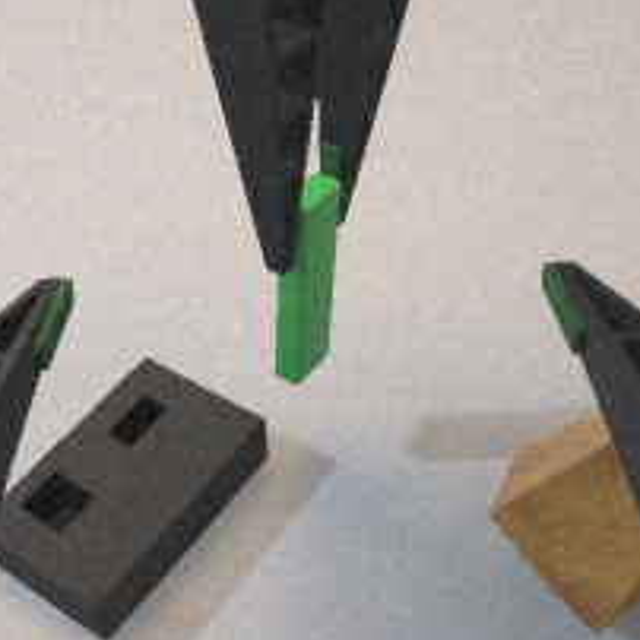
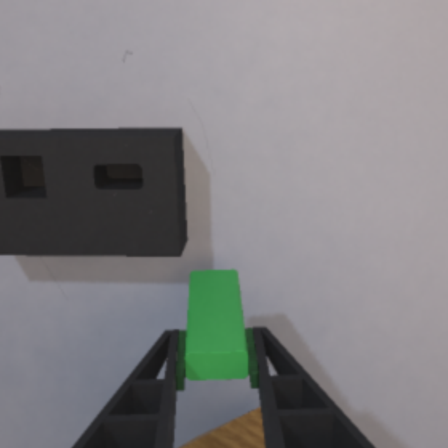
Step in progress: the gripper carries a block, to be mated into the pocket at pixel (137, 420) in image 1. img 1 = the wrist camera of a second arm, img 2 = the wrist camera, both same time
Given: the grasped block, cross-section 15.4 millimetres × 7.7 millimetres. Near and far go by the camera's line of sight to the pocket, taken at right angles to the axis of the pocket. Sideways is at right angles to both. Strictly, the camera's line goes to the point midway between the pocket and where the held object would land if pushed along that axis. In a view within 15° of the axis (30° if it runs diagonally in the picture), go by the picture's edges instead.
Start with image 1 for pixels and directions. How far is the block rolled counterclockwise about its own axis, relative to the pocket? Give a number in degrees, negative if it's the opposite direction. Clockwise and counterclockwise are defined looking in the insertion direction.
0
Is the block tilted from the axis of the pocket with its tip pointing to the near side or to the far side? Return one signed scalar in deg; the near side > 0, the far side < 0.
5
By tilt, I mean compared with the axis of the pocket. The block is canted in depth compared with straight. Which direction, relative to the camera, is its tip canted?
Toward the camera
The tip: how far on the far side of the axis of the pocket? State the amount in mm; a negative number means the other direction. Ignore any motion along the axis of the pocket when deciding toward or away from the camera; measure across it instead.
2
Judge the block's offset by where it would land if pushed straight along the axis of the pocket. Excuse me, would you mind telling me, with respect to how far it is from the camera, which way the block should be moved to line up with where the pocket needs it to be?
Nearer the camera
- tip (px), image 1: (301, 363)
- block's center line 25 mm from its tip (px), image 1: (305, 288)
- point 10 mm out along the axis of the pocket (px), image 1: (131, 395)
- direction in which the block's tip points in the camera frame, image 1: [-0.04, 0.84, 0.54]
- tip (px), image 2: (214, 281)
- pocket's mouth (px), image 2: (118, 177)
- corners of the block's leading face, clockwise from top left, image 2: (189, 270), (238, 269), (238, 291), (190, 292)
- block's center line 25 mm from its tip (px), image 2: (215, 315)
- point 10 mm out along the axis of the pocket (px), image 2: (110, 184)
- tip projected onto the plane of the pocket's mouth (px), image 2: (217, 267)
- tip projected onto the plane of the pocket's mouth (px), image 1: (303, 392)
